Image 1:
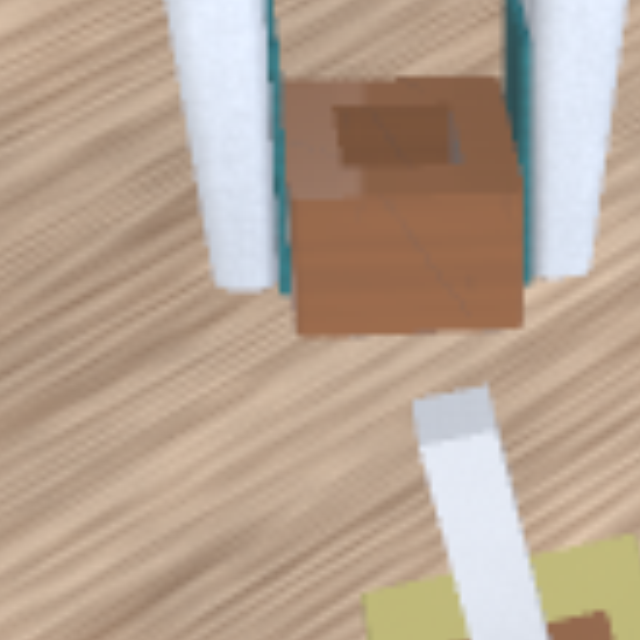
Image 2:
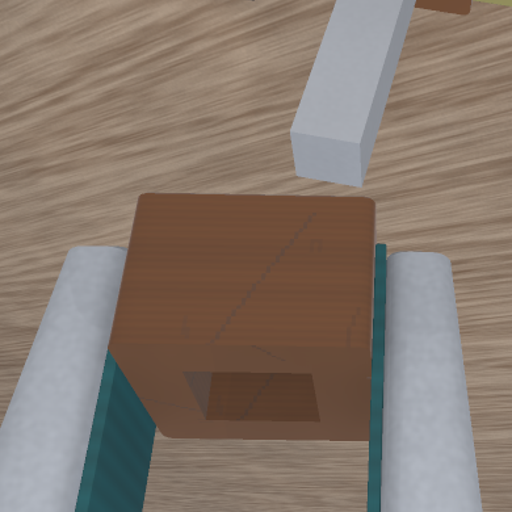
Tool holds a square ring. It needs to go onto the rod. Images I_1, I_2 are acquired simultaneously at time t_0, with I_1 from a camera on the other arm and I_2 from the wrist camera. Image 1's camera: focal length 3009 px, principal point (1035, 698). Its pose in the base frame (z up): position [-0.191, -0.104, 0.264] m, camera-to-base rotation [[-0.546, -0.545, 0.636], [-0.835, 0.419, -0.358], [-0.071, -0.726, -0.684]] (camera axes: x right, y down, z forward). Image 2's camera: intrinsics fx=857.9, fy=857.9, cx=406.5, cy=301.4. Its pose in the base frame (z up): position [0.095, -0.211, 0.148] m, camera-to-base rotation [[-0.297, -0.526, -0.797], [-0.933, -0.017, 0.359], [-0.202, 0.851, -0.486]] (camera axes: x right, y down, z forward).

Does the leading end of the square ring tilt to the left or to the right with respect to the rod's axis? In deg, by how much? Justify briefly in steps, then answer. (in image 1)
Leading end at (400, 273)
10 mm back along its center line: (398, 178)
If it were straight, that would be at (376, 181)
The difference has a component of 22.0 px to the right
At about 11.36 px/mm, that's 22.0 / 11.36 = 1.9 mm
Its back end leans asin(1.9 / 10) = 11° that way, so its leading end points to the left
So: left, 11 degrees
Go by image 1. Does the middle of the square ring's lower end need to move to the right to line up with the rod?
yes
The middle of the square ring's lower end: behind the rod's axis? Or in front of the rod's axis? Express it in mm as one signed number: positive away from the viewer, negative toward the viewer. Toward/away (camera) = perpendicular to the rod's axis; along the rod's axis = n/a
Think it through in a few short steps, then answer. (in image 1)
Image 1: leading end at (400, 273), rod at (453, 415)
Image 2: leading end at (270, 257), rod at (326, 160)
Let g be the gap along the axis, d the offset away from image 1's camera, and s the offset to the right in image 1
s ≈ -1.5 mm
In image 1 it looks 13.5 mm out along the axis: 0.81 g + 0.59 d = 13.5
In image 2 it looks 10.2 mm out along the axis: 0.8 g - 0.57 d - 0.17 s = 10.2
Solving: g = 14.5 mm, d = 2.9 mm
So: 2.9
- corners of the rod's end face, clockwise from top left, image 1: (411, 400), (487, 384), (496, 430), (419, 446)
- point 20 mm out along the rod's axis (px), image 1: (408, 237)
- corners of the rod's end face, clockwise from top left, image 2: (289, 131), (359, 143), (361, 187), (296, 176)
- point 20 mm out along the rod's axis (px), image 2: (274, 325)
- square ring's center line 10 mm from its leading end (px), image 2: (260, 352)
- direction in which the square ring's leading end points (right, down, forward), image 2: [0.01, -0.87, 0.50]
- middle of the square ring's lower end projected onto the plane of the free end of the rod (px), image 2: (310, 139)
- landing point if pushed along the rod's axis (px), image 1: (433, 401)
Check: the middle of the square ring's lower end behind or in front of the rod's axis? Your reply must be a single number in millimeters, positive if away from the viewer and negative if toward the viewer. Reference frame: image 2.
-2.4
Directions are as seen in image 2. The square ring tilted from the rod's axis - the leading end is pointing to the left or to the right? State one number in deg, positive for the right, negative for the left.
-11
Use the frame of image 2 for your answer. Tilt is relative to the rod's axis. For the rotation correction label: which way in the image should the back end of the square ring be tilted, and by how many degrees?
Left, 11°
